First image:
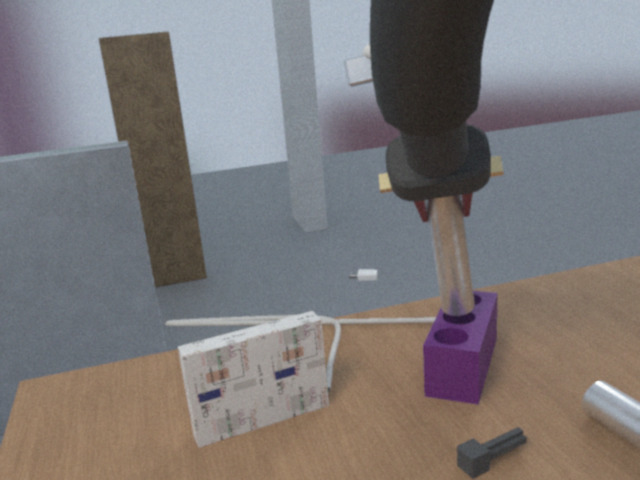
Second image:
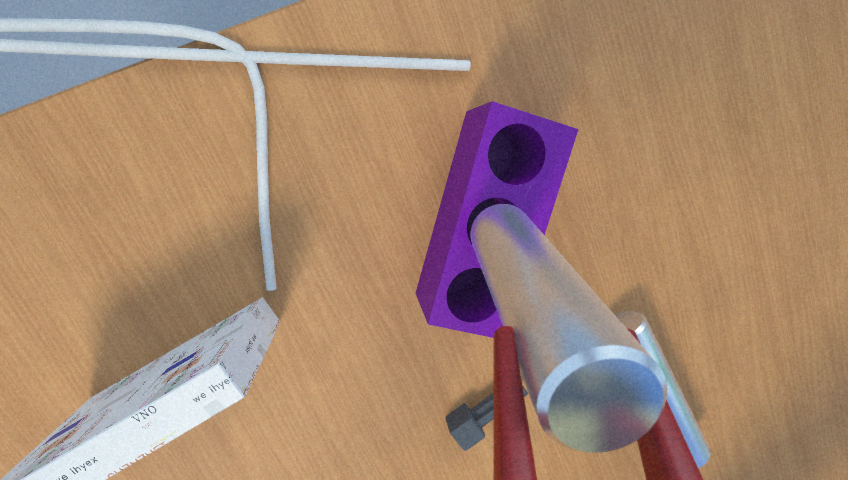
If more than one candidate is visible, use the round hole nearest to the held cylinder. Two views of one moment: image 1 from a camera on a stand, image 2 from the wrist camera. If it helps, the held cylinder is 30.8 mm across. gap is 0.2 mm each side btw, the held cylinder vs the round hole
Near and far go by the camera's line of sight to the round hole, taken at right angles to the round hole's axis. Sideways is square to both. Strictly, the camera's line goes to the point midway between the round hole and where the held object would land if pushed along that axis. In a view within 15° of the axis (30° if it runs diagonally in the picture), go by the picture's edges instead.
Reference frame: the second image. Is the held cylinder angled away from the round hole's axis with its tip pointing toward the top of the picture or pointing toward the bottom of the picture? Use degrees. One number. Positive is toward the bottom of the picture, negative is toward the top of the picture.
-11
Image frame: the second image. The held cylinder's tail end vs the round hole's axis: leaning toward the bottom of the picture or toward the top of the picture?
Down
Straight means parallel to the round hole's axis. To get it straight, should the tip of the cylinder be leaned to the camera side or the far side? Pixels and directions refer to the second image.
Lean it 2° to the camera side.
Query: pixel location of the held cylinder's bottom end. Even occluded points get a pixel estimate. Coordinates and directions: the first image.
(458, 307)
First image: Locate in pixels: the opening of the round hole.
(458, 316)
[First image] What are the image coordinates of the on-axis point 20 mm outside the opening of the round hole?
(458, 297)
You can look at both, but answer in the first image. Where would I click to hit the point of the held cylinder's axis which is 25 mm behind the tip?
(455, 285)
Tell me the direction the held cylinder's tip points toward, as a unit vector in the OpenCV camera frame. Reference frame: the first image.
[0.21, 0.86, 0.46]
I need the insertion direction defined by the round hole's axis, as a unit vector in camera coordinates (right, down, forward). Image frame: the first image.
[0.08, 0.93, 0.35]
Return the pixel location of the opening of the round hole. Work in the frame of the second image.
(495, 226)
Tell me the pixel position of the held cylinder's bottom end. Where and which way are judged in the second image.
(500, 232)
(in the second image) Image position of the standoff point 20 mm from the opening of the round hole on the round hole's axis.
(507, 233)
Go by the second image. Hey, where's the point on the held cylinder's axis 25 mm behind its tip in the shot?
(510, 249)
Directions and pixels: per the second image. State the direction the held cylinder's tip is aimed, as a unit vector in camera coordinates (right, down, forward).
[-0.03, -0.34, 0.94]
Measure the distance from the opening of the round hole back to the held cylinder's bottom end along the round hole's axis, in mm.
10.2 mm
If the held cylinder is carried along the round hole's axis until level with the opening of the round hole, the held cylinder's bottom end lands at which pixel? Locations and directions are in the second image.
(494, 228)
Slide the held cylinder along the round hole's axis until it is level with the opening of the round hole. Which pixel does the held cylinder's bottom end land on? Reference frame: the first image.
(458, 317)
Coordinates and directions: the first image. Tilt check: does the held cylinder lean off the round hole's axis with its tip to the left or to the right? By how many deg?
Right, 6 degrees
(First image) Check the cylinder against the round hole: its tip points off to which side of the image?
Right
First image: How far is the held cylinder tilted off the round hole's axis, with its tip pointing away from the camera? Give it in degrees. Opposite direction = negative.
9
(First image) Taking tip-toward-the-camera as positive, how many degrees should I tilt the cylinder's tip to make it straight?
9 degrees
